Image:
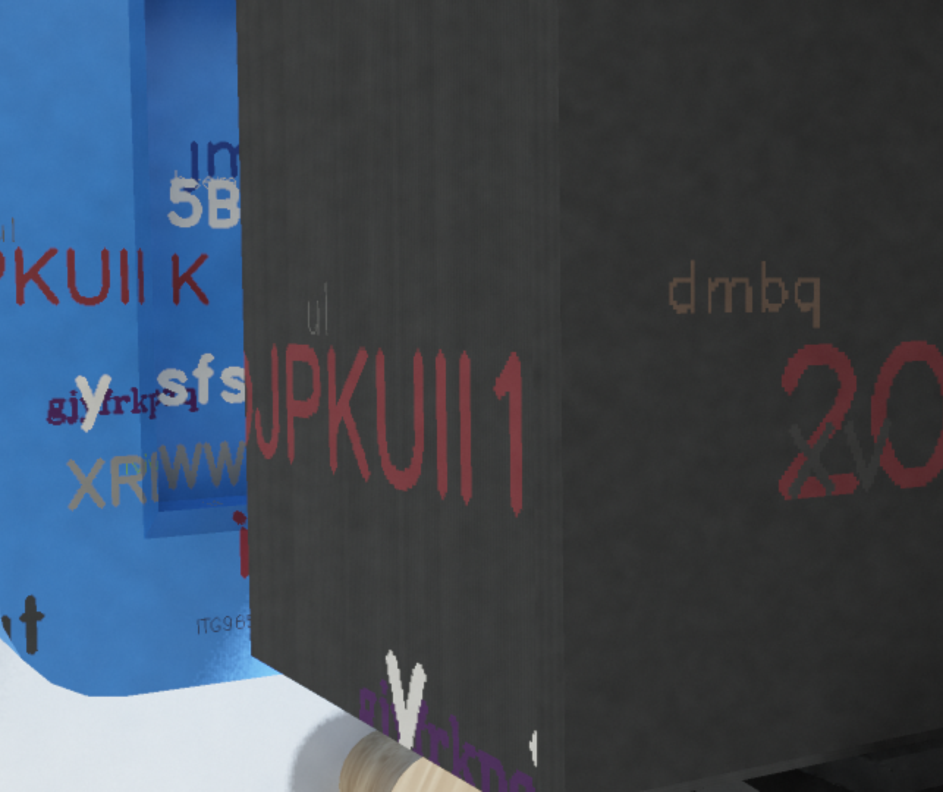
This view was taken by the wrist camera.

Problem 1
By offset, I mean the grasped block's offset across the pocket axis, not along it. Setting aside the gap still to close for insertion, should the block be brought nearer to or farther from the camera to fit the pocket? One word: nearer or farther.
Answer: farther
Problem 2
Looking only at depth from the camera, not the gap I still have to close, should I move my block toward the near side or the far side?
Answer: Toward the far side.
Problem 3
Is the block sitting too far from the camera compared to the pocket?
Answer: No
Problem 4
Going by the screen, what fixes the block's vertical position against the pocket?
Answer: Bring it higher
